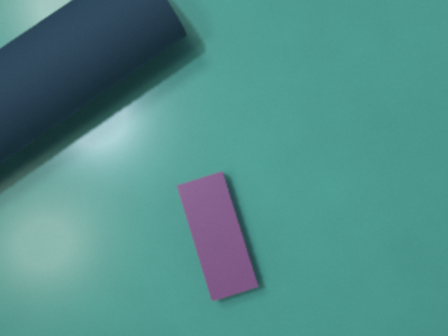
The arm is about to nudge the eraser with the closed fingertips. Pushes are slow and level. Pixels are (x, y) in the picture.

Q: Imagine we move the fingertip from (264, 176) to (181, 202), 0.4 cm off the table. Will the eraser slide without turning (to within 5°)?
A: No
